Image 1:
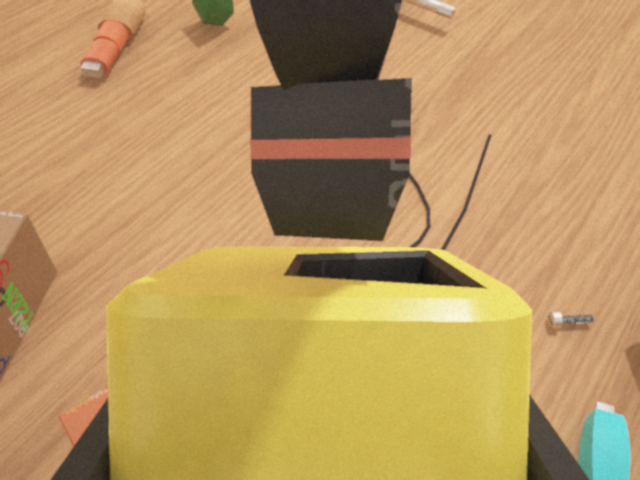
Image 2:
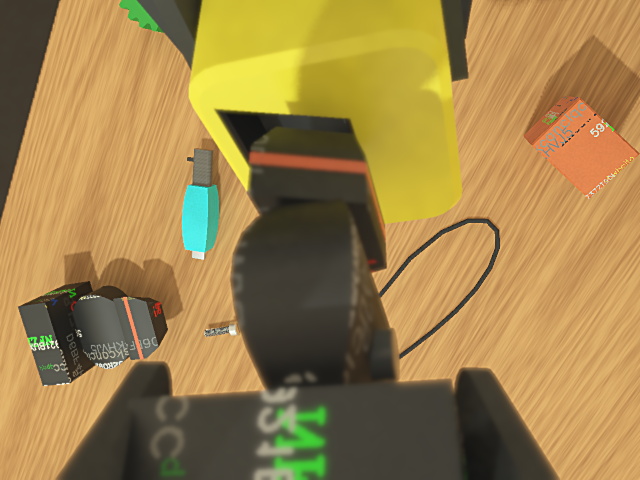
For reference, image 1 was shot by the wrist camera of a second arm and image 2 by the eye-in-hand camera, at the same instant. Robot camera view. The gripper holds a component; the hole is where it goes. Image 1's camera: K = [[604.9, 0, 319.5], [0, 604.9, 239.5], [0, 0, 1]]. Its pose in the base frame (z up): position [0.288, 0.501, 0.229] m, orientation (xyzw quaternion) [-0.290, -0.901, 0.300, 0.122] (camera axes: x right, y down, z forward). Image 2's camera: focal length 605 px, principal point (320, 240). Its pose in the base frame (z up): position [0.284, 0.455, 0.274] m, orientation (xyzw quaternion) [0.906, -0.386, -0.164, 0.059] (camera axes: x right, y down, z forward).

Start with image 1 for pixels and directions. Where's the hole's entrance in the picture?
(370, 263)
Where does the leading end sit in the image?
(329, 230)
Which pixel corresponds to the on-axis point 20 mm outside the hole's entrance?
(372, 115)
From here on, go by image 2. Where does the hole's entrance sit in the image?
(308, 168)
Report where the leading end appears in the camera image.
(328, 166)
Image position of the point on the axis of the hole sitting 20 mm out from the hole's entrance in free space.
(306, 259)
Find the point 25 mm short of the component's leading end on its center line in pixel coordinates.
(327, 291)
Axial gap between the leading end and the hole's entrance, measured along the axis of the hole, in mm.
5 mm
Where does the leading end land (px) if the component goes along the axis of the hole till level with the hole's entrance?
(328, 144)
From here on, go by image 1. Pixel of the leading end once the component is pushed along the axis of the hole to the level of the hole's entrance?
(329, 269)
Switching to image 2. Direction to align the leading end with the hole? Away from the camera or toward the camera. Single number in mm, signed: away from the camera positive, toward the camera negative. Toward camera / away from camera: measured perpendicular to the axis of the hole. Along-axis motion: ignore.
7
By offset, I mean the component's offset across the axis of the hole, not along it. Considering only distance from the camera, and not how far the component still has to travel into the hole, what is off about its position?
It is too close to the camera
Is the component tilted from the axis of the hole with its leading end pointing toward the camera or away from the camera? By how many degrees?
1° away
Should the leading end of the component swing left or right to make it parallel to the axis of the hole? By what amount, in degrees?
1° left
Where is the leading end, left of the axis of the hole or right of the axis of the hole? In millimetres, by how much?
4 mm right
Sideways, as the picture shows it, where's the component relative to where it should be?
Too far right
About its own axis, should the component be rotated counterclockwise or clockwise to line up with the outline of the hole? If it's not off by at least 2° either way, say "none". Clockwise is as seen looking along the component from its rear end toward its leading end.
none
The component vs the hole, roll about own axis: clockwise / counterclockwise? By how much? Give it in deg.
1° clockwise
